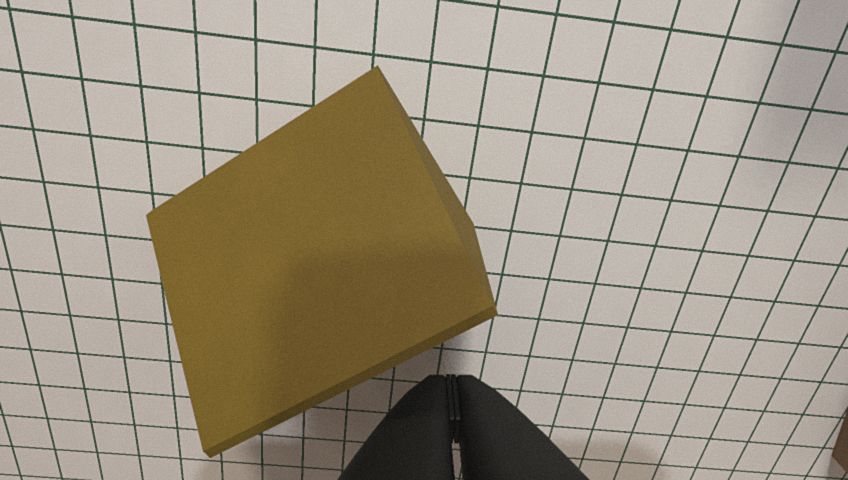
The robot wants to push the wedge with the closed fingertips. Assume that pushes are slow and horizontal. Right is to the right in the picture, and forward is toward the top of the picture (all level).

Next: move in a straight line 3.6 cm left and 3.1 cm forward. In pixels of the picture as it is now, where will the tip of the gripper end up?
(287, 277)

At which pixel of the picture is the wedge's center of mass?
(319, 262)

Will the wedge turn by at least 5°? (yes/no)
yes
